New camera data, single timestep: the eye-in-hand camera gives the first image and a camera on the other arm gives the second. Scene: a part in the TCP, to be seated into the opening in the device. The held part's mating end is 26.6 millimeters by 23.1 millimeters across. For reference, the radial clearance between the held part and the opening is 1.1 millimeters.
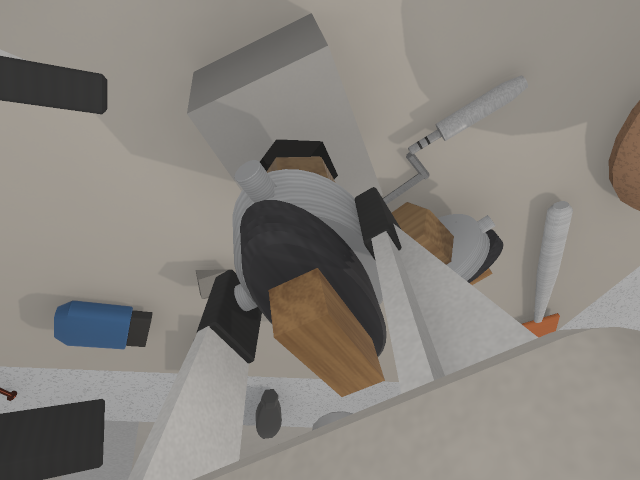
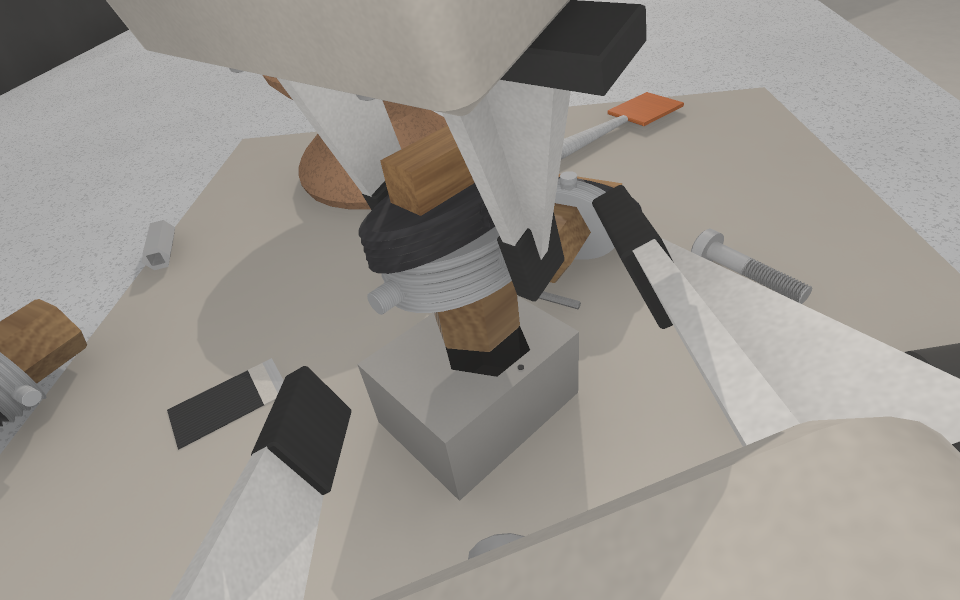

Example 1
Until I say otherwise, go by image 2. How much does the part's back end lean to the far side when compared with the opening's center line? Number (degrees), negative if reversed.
1

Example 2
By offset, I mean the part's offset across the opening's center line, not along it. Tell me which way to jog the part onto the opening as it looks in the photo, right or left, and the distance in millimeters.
Right, 1.7 millimeters

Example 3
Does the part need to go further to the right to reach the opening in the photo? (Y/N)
Y

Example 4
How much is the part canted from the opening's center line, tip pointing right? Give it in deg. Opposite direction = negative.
1

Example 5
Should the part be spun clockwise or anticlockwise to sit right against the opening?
clockwise

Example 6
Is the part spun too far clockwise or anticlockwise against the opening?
anticlockwise

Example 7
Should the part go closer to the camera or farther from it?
Farther
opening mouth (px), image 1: (295, 174)
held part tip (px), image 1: (296, 187)
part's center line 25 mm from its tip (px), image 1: (309, 243)
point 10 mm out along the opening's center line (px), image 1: (299, 192)
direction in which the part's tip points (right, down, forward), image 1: [-0.18, -0.68, 0.71]
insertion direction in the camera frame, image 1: [-0.16, -0.69, 0.71]
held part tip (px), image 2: (477, 324)
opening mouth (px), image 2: (485, 343)
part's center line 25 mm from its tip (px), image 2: (466, 258)
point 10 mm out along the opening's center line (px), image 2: (482, 320)
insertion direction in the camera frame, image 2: [0.11, 0.75, 0.65]
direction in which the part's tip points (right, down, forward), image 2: [0.12, 0.76, 0.64]
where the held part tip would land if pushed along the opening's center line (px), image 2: (480, 347)
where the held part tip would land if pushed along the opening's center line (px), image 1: (292, 169)
